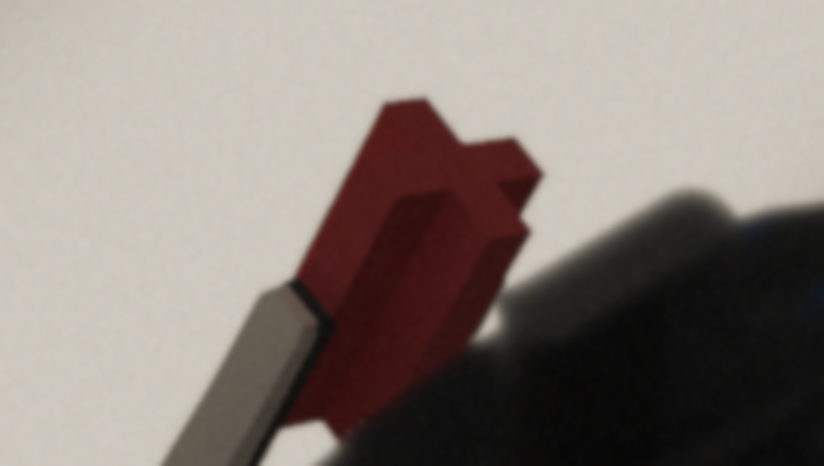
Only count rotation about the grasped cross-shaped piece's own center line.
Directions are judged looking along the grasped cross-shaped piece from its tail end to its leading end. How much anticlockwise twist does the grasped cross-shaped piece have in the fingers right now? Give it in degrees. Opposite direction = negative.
+5
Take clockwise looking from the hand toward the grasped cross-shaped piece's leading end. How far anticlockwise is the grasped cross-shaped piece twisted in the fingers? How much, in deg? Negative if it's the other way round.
+5
